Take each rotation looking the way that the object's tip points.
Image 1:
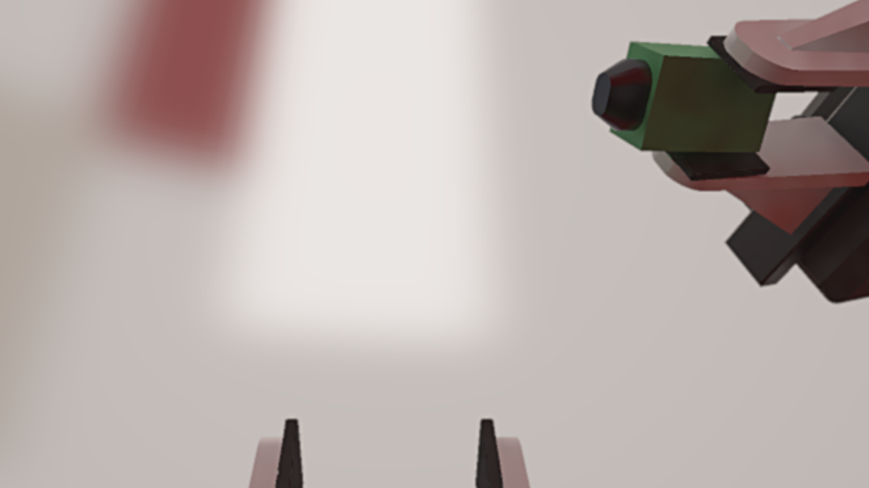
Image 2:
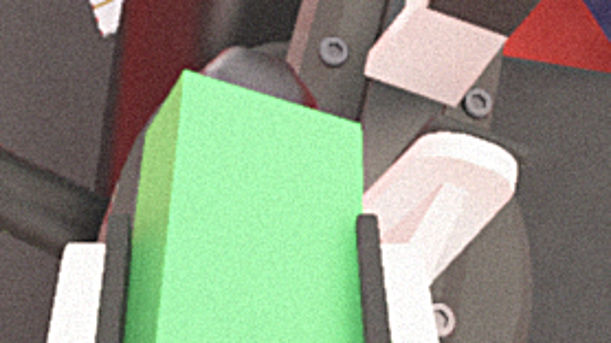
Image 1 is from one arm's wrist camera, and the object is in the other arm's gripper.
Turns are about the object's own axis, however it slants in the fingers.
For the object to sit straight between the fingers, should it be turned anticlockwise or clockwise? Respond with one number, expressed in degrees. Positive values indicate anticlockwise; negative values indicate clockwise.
23
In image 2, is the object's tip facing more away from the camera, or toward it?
Away
